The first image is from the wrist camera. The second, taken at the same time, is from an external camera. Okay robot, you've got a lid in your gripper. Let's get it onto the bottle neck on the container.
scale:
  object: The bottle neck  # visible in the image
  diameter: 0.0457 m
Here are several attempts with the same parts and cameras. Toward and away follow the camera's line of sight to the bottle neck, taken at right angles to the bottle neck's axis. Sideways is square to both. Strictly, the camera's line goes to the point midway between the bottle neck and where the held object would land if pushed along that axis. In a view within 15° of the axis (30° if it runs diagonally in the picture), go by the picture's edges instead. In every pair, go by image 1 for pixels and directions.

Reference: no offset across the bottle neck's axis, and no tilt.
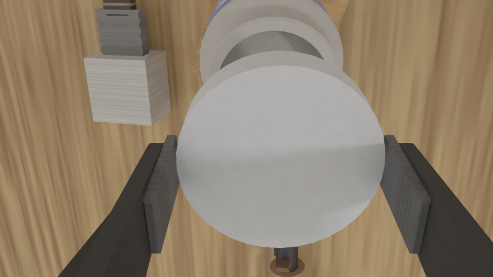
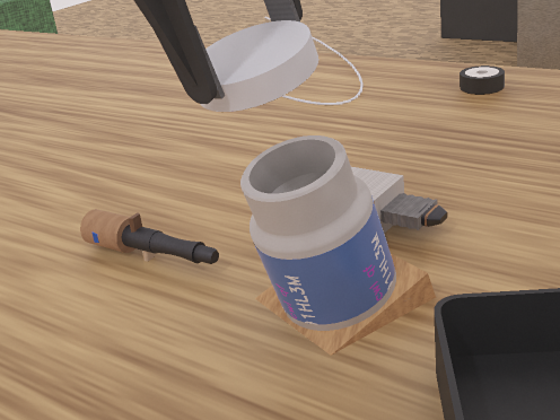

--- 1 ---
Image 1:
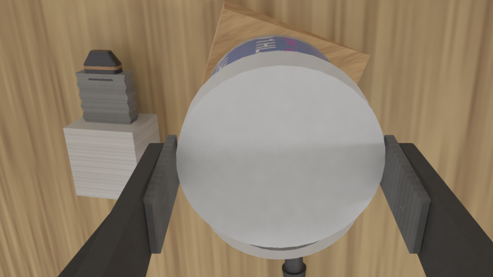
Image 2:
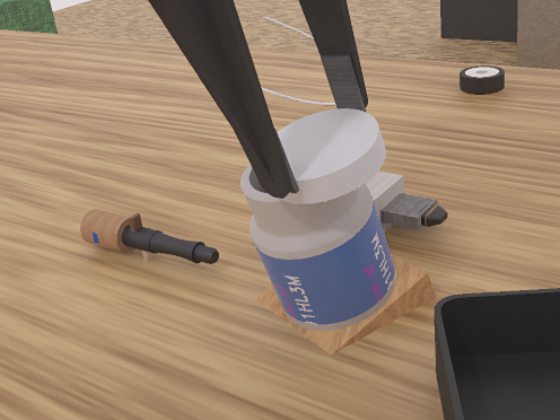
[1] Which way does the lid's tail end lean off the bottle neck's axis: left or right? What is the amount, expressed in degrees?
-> 0°

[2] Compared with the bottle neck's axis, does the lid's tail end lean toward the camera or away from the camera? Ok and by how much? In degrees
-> 0°
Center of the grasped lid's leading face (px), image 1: (278, 144)
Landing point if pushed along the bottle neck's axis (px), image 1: (278, 142)
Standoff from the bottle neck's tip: 0.8 mm

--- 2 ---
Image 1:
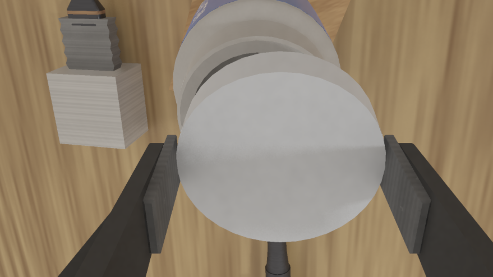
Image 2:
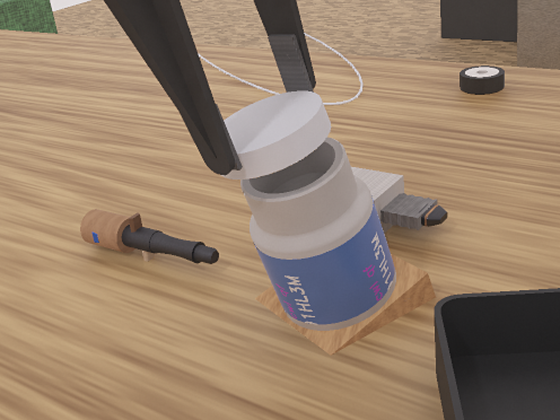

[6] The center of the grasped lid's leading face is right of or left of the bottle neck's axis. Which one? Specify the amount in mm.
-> Right, 5.1 mm

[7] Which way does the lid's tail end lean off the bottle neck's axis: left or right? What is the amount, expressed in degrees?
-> Left, 3°

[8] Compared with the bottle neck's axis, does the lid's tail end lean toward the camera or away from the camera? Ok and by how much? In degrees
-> Away, 5°
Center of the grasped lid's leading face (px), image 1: (279, 141)
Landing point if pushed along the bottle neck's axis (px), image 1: (277, 118)
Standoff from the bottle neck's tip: 13.6 mm

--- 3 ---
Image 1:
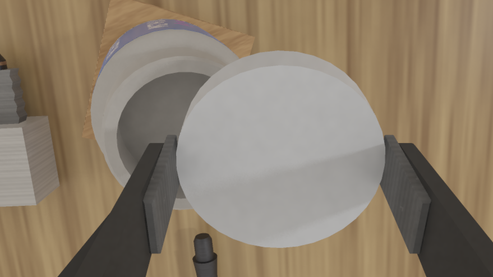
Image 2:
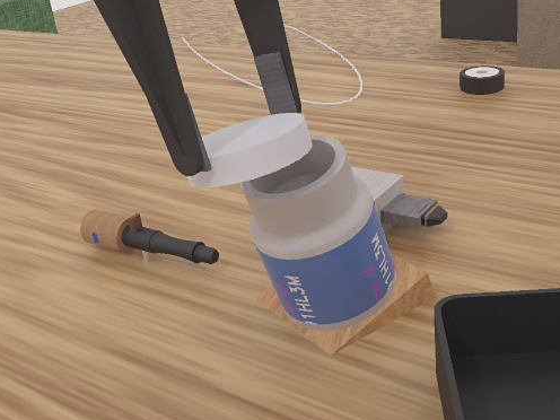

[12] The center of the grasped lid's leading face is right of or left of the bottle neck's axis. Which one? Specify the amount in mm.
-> Right, 20.6 mm

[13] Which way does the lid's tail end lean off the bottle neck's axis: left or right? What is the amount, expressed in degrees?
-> Left, 16°

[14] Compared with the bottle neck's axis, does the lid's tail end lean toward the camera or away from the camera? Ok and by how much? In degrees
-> Away, 1°
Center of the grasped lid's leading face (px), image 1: (278, 144)
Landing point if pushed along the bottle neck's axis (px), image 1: (261, 124)
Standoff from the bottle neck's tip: 17.7 mm

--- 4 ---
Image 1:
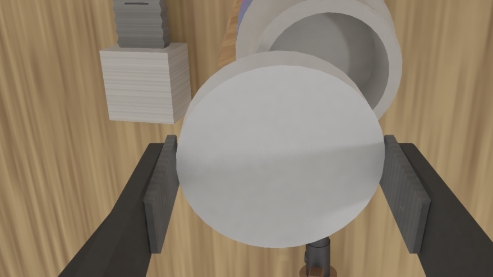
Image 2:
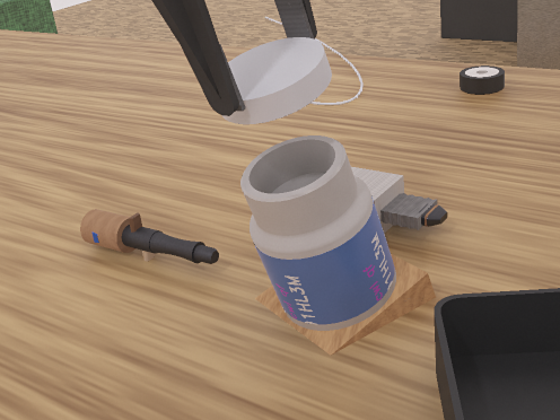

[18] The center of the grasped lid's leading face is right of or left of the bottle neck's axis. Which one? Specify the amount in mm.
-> Left, 17.3 mm

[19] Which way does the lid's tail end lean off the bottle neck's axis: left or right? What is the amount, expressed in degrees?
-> Right, 1°
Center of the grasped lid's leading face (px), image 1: (277, 144)
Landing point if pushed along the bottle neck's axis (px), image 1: (273, 105)
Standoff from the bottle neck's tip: 26.1 mm

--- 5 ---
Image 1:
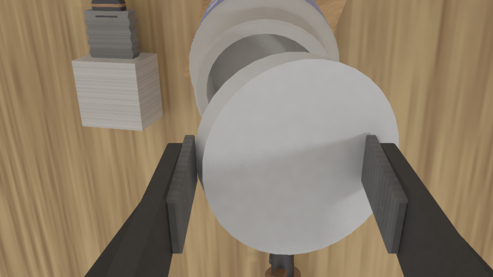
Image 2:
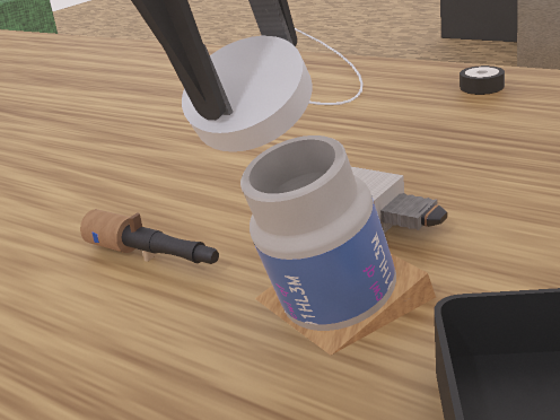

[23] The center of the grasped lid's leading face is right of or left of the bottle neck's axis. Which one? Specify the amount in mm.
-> Right, 5.5 mm

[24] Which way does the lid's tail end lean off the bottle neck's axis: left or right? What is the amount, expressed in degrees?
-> Right, 16°

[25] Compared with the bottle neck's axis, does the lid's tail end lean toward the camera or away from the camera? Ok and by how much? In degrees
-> Toward, 6°
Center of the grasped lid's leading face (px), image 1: (289, 147)
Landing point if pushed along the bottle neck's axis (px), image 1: (283, 98)
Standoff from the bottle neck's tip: 34.5 mm
